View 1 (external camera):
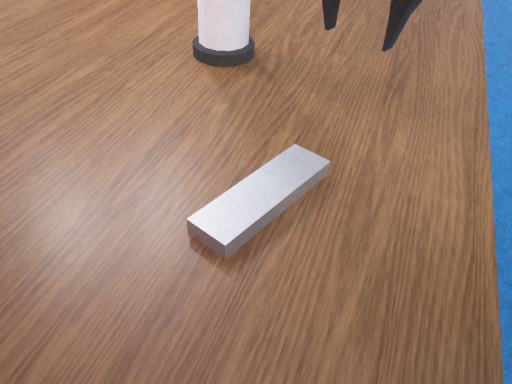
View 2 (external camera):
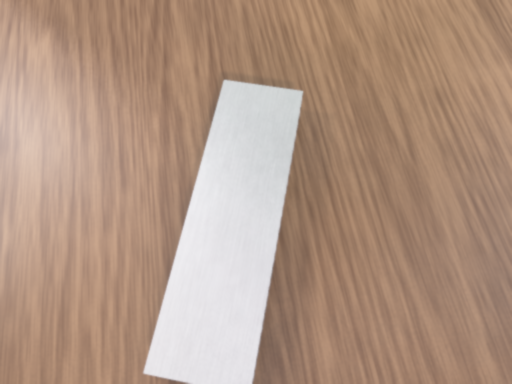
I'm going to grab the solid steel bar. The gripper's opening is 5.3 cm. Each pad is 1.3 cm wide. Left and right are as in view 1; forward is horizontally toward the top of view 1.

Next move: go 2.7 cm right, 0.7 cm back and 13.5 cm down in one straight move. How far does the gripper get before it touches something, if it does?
All the way
